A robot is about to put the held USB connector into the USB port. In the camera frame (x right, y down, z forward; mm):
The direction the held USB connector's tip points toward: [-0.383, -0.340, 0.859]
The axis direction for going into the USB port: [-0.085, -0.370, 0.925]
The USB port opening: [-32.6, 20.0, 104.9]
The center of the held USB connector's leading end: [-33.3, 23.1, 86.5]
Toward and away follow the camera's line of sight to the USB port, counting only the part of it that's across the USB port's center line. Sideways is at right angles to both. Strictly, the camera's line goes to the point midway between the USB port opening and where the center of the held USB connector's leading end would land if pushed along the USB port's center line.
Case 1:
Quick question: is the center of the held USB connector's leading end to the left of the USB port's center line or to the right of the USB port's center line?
Left

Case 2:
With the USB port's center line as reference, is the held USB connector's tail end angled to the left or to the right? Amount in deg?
Right, 16 degrees

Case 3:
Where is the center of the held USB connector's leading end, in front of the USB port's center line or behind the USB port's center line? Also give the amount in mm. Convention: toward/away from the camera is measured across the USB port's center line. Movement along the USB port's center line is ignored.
In front, 3 mm

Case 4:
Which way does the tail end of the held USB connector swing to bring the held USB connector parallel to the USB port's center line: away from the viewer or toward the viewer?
Away
